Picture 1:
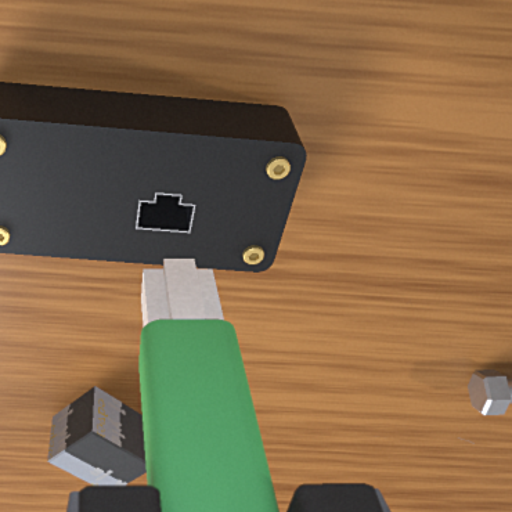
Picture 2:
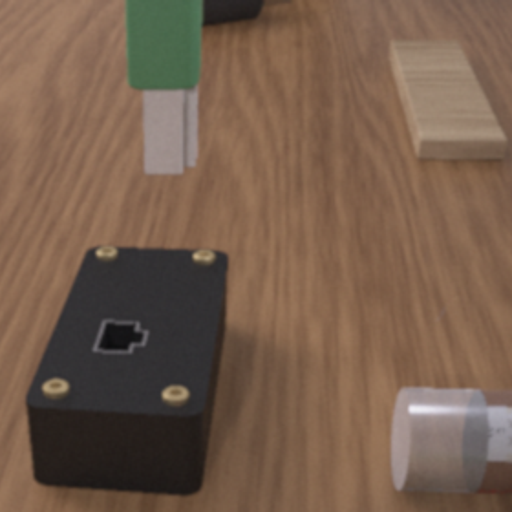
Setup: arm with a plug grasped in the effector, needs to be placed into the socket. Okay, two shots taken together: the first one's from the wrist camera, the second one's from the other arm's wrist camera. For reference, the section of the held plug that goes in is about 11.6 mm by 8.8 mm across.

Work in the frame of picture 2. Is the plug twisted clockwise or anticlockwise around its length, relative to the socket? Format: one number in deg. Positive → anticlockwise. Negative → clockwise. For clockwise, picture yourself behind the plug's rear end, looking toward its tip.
3
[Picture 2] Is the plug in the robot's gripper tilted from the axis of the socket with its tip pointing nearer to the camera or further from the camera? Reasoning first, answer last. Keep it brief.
Tip at x=165, y=161
20 mm back along its center line: x=164, y=46
If it were straight, that would be at x=165, y=45
The difference has a component of 1.3 px nearer to the camera
At about 1.6 px/mm, that's 1.3 / 1.6 = 0.8 mm
Its rear end leans asin(0.8 / 20) = 2° that way, so its tip points further from the camera
So: further
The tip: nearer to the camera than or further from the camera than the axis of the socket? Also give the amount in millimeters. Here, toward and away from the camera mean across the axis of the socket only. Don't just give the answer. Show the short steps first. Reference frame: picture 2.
Picture 2: tip at x=165, y=161, socket at x=117, y=336
Picture 1: tip at x=175, y=283, socket at x=165, y=216
Let g be the gap along the axis, d the offset away from picture 2's camera, and s the offset to the right in picture 2
s ≈ 9.9 mm
In picture 2 it looks 31.0 mm out along the axis: 0.87 g + 0.49 d - 0.01 s = 31.0
In picture 1 it looks 1.0 mm across the axis (right is positive): -1.0 d + 0.05 s = 1.0
Solving: g = 36.0 mm, d = -0.5 mm
So: nearer, 0.5 mm
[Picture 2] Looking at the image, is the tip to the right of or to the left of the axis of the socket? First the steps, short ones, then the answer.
Tip at x=165, y=161, socket at x=117, y=336
Gap along the axis ≈ 35.9 mm
Pushed straight in, it lands at x=165, y=336
Its miss has a component of 48.6 px to the right
Scale that way ≈ 4.92 px/mm
Offset = 48.6 / 4.92 = 9.9 mm
So: right
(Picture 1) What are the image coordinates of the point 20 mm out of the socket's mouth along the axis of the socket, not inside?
x=169, y=271
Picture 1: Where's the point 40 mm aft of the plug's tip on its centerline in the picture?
x=207, y=491
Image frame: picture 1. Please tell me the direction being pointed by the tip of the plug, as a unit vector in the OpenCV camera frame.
[-0.02, -0.67, 0.74]
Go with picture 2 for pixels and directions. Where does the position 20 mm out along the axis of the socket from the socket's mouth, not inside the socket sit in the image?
x=113, y=244
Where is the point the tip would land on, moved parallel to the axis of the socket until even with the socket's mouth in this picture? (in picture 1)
x=166, y=177
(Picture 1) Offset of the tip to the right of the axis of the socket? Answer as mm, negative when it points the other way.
1.0
